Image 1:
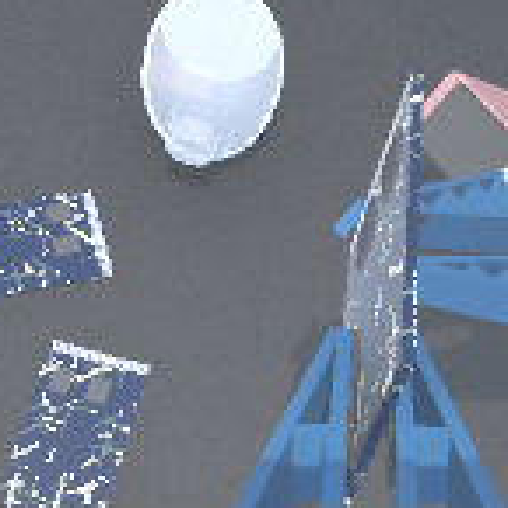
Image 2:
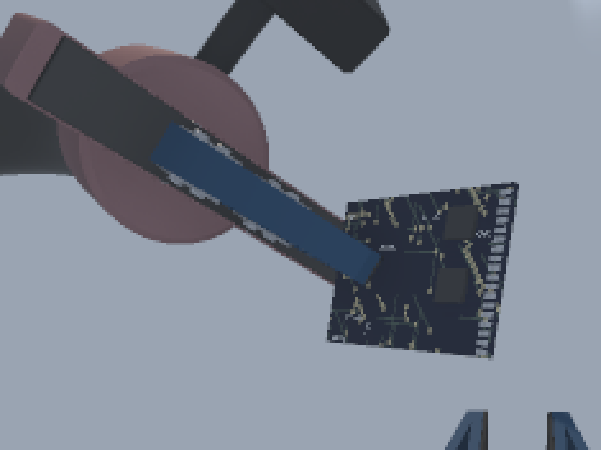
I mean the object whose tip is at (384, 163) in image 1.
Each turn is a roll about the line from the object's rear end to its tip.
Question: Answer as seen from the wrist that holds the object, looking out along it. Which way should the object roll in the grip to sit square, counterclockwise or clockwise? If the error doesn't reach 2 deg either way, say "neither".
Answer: counterclockwise
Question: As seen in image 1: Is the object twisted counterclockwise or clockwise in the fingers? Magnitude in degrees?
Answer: clockwise, 15 deg
